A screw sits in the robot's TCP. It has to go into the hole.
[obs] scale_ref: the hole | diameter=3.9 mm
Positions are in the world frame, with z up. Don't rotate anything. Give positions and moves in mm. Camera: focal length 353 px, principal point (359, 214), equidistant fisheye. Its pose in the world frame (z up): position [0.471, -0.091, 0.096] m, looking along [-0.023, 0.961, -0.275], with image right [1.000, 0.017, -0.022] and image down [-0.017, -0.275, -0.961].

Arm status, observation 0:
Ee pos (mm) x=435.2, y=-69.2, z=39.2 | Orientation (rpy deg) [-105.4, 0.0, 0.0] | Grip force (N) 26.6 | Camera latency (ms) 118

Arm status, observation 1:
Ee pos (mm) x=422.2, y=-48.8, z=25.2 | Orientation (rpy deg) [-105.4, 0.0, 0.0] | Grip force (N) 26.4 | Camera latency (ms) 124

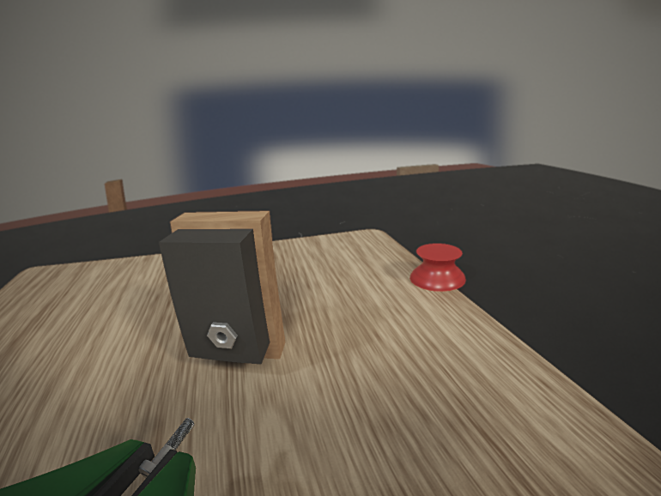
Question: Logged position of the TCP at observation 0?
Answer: x=435.2, y=-69.2, z=39.2
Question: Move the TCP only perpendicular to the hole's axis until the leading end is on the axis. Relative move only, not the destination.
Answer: x=-7.4, y=0.0, z=-3.3
